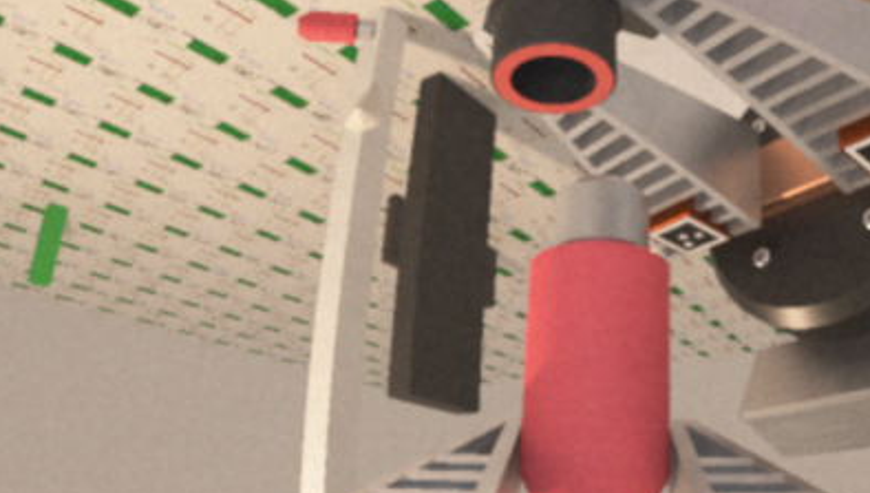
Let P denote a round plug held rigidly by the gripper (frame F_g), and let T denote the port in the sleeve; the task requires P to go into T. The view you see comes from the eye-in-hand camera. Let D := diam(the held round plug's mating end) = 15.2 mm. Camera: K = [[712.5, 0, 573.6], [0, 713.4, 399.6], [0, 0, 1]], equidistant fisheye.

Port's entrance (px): [553, 81]
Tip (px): [602, 189]
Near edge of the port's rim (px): [552, 54]
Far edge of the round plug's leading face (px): [600, 203]
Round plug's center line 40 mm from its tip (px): [595, 433]
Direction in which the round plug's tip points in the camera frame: [0.04, -0.98, 0.18]
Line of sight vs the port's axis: 54°
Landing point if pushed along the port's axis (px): [601, 71]
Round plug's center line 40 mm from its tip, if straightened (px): [601, 433]
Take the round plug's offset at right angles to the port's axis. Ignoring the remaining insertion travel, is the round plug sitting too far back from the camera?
No.
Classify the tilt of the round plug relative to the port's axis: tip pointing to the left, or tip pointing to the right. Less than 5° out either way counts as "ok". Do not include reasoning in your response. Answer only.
ok
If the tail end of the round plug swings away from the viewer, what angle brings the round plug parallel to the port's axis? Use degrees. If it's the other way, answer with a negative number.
-1
